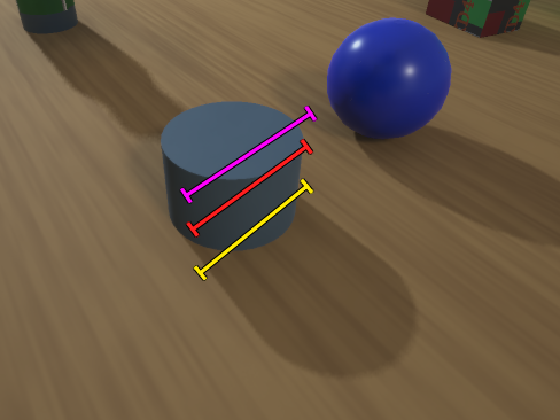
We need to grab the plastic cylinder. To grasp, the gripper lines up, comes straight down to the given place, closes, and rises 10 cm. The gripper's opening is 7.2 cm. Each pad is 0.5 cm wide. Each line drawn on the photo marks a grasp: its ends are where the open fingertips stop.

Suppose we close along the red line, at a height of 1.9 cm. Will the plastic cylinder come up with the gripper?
Yes
